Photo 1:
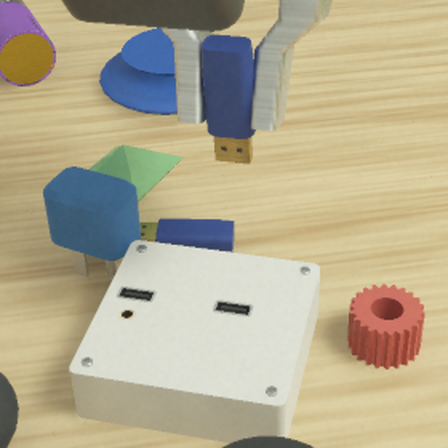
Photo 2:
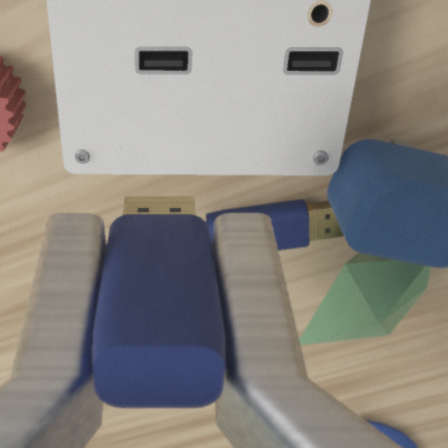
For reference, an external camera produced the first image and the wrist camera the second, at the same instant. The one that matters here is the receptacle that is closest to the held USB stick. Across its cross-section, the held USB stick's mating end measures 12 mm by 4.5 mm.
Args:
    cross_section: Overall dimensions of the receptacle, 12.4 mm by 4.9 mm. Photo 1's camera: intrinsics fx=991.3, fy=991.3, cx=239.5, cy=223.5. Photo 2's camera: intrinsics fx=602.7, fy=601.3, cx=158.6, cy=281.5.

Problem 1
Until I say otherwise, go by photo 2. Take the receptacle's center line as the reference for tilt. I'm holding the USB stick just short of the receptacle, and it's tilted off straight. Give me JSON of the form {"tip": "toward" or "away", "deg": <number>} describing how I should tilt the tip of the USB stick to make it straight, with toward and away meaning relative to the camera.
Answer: {"tip": "toward", "deg": 4.0}

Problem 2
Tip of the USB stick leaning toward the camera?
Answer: No

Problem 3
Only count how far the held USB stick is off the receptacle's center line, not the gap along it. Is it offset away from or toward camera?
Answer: Away

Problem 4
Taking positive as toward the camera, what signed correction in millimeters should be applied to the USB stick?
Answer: +7.3 mm
